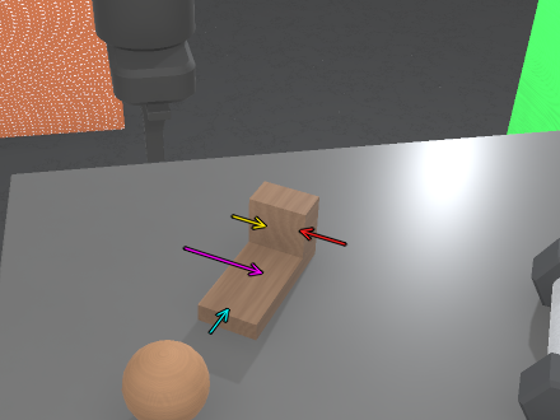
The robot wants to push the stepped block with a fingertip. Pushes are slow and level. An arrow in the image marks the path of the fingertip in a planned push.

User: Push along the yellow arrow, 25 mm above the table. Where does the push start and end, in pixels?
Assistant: From [233, 216] to [264, 225]

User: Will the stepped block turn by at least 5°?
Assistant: Yes
